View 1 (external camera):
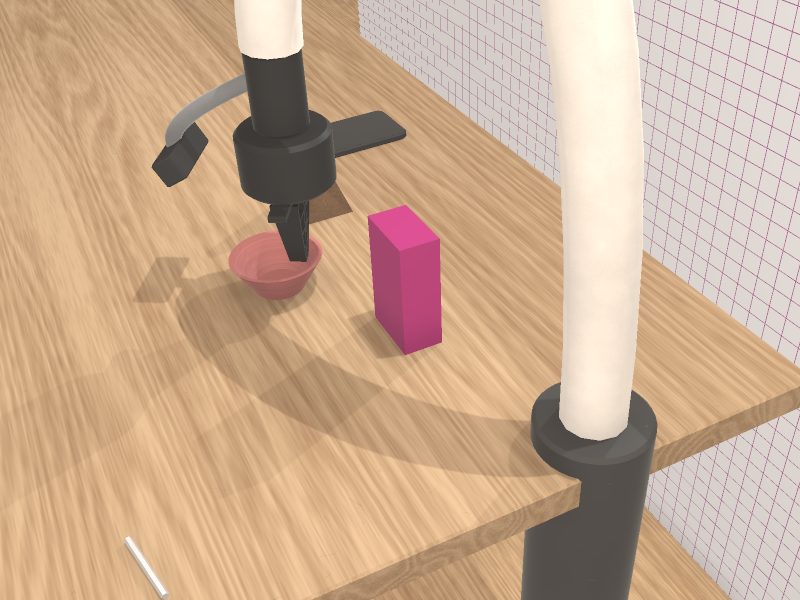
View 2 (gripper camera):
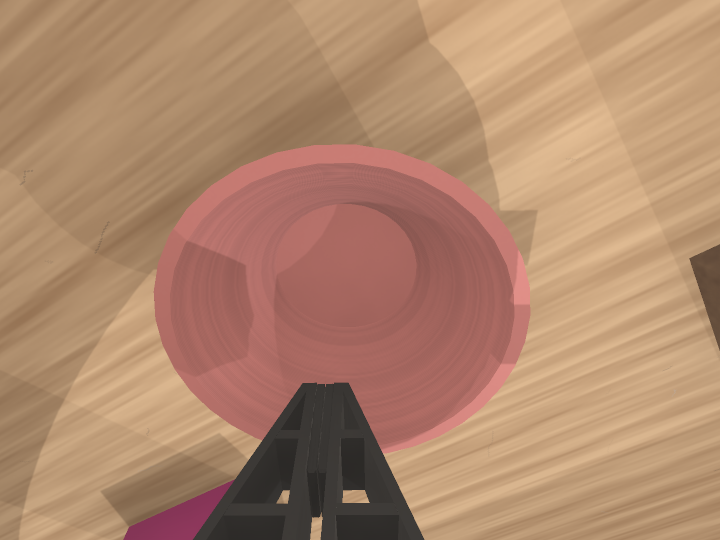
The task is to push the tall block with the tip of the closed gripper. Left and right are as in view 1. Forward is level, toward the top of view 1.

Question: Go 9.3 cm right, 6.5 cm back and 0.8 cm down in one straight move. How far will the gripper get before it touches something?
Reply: About 0.7 cm
